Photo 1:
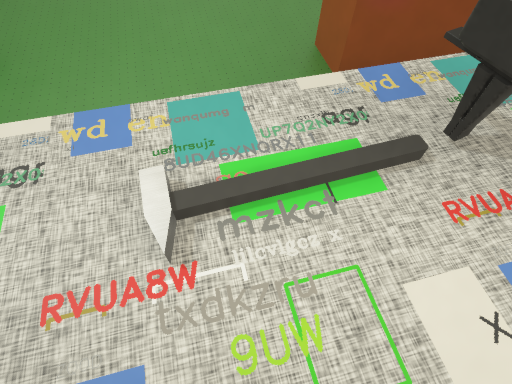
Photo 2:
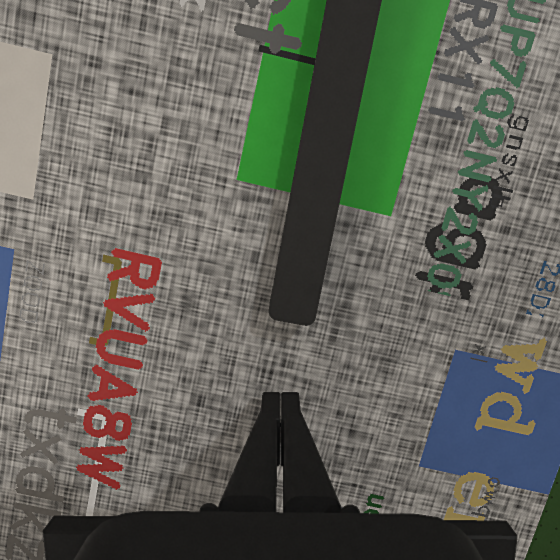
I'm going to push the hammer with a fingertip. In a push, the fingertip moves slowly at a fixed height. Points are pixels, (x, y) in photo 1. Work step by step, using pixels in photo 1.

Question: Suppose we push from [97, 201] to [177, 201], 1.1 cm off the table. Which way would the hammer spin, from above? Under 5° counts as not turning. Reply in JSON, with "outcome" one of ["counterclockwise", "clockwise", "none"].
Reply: Center of mass: [184, 199]
Looking along the push, its line passes 0.2 cm right of the center of mass.
That leaves almost no lever to turn it.
Answer: {"outcome": "none"}
